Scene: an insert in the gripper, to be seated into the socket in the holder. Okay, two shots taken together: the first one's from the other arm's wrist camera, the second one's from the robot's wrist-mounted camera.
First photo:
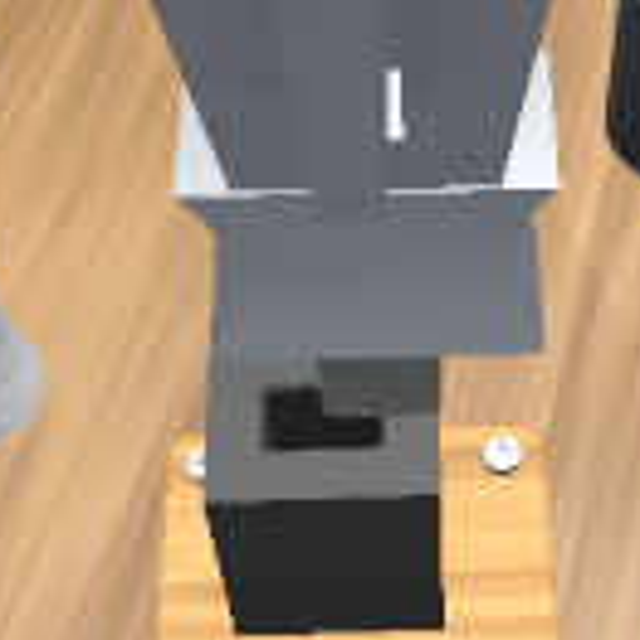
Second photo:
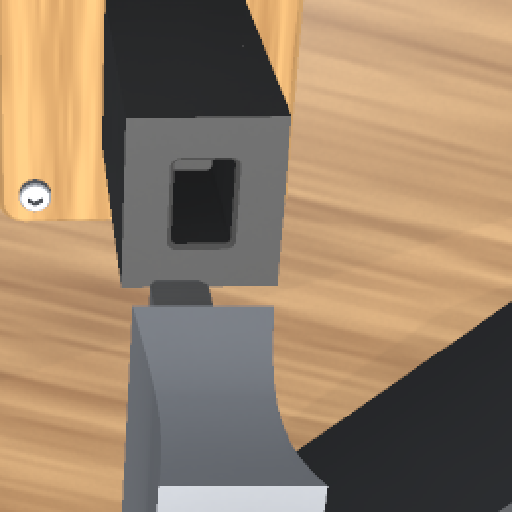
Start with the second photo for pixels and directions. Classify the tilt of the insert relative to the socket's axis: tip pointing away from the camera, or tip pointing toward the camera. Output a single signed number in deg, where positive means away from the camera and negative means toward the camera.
0

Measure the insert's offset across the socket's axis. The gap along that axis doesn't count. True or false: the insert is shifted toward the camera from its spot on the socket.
False

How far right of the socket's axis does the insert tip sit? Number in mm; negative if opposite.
-5.9

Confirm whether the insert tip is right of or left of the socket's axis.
left

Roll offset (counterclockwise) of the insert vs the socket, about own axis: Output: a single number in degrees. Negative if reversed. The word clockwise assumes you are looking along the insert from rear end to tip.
-1
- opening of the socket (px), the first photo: [322, 415]
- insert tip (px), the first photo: [382, 392]
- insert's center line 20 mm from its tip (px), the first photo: [375, 270]
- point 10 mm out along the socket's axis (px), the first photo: [316, 363]
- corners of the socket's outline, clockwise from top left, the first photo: [264, 387], [380, 383], [381, 444], [263, 448]
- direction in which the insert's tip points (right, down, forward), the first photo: [0.02, 0.58, 0.82]
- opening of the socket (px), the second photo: [203, 204]
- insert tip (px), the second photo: [174, 313]
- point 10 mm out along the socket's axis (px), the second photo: [216, 255]
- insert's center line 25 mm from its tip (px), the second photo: [205, 481]
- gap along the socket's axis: 11.9 mm
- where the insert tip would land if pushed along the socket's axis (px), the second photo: [162, 250]
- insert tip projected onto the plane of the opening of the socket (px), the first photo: [386, 453]
